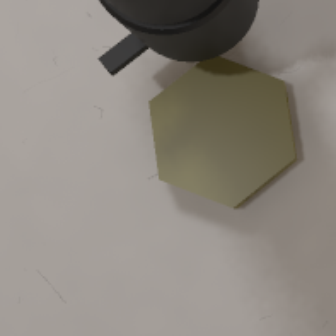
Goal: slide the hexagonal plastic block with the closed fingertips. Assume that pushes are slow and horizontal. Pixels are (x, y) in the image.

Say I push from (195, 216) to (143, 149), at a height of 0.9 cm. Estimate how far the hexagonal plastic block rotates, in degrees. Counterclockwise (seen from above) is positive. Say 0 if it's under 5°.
-23
